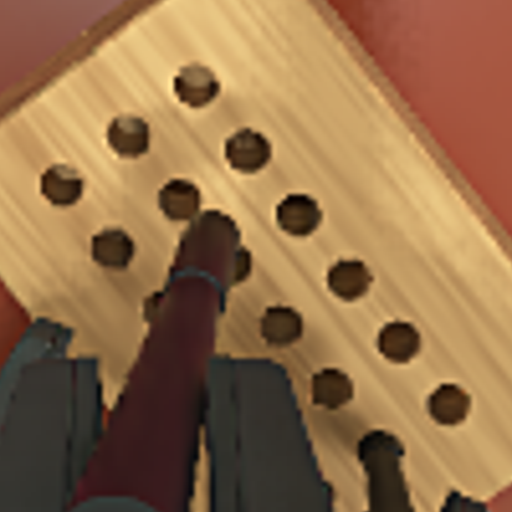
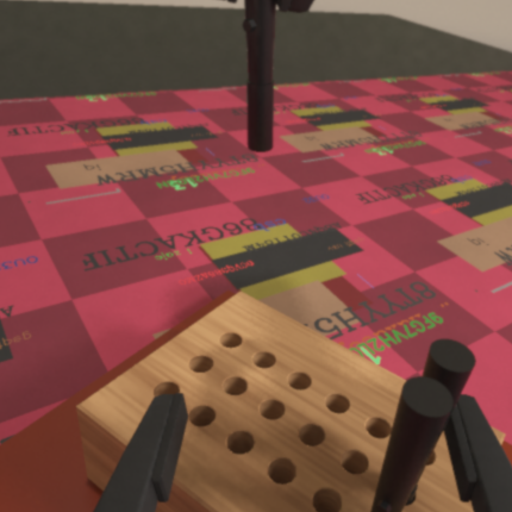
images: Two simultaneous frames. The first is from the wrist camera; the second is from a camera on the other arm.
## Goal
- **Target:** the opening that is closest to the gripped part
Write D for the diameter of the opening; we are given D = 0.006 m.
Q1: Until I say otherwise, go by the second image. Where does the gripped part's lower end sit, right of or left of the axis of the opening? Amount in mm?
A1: Right, 3.5 mm
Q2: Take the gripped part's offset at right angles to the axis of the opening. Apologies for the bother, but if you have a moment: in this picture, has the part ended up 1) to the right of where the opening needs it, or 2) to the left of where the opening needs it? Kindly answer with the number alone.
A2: 1
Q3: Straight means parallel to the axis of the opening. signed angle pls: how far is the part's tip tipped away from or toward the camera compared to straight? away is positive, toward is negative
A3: +2°
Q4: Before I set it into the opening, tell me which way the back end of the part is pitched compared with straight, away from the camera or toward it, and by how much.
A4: Toward the camera by 2°
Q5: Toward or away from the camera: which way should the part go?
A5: Toward the camera
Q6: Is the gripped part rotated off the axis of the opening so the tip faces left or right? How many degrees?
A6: Right, 4 deg
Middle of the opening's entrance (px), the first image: (195, 86)
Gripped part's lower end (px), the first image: (212, 236)
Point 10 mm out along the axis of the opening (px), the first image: (192, 105)
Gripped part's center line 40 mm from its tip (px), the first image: (145, 462)
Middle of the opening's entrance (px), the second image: (230, 339)
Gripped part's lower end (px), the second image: (260, 147)
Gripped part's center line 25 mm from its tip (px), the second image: (260, 24)
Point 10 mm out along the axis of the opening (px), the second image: (232, 310)
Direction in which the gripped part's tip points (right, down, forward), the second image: [-0.06, 0.82, 0.57]
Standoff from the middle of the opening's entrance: 55.3 mm
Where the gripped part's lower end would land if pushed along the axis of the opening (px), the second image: (244, 338)
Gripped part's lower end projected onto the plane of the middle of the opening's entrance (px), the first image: (222, 87)
